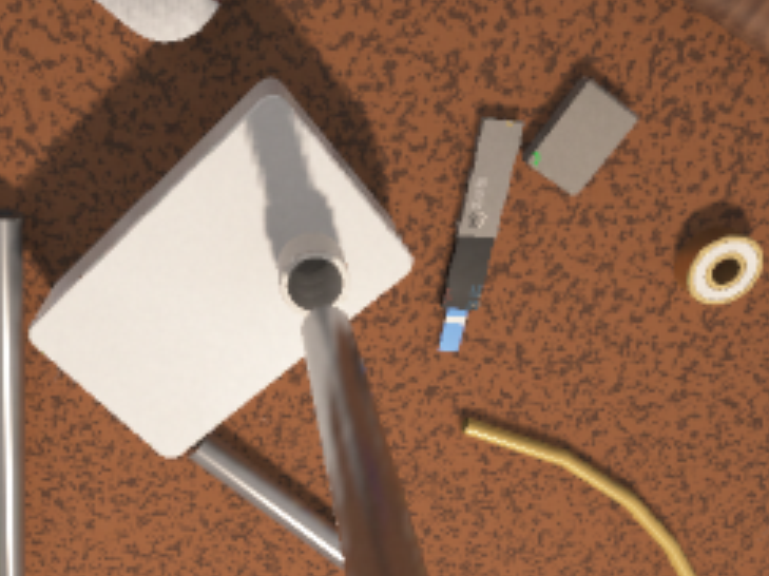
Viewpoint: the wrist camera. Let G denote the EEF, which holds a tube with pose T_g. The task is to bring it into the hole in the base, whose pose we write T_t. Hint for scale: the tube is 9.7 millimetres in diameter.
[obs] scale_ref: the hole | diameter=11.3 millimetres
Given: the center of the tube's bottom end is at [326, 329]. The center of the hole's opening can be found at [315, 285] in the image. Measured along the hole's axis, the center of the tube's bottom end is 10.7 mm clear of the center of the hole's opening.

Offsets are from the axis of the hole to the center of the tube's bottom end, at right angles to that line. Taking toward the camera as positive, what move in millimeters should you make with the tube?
5 mm
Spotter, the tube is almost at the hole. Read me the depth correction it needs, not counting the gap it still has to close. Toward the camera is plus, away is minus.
+5 mm
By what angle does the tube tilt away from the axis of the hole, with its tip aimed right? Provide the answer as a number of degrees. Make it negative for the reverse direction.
-1
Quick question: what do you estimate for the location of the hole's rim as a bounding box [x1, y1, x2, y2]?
[287, 257, 343, 311]
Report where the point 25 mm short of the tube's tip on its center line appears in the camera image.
[342, 396]
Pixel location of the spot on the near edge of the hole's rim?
[309, 258]
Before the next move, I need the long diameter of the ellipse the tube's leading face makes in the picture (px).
51 px
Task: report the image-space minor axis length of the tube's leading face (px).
45 px
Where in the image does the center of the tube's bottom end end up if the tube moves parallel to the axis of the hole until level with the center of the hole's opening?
[321, 308]
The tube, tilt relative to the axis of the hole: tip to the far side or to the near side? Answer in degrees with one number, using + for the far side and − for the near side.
-3
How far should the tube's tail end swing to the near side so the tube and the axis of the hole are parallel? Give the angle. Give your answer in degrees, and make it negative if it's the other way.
3
